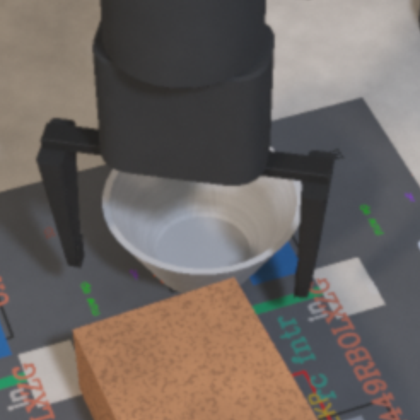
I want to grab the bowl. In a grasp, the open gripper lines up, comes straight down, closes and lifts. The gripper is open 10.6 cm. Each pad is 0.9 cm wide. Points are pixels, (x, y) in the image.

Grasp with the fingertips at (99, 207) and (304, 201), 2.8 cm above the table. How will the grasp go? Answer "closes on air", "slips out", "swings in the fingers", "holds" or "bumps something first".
holds
